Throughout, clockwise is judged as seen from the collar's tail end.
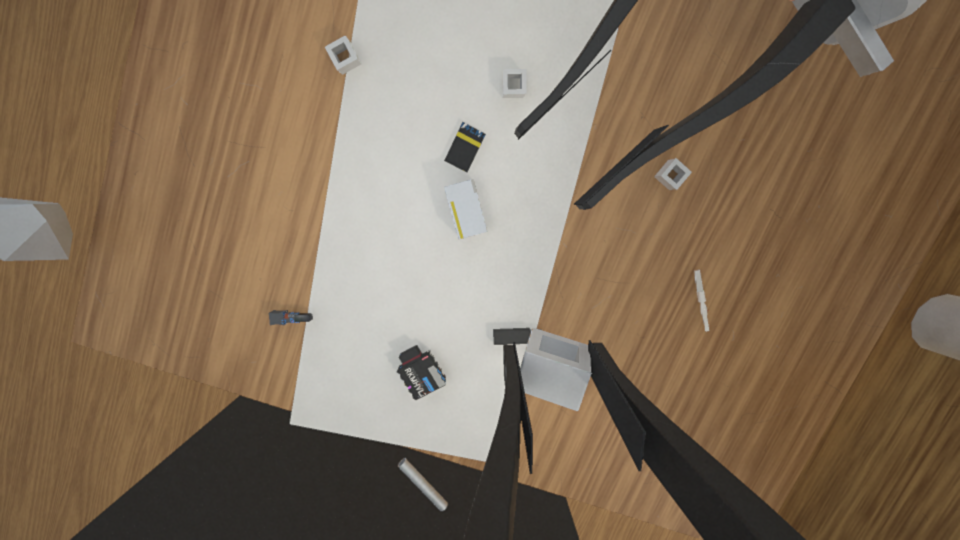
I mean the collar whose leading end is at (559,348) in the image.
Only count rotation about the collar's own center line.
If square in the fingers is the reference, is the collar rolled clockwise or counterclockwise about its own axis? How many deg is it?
Counterclockwise, 15°

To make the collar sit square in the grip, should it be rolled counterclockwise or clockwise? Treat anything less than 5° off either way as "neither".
Clockwise

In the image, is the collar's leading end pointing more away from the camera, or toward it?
Toward
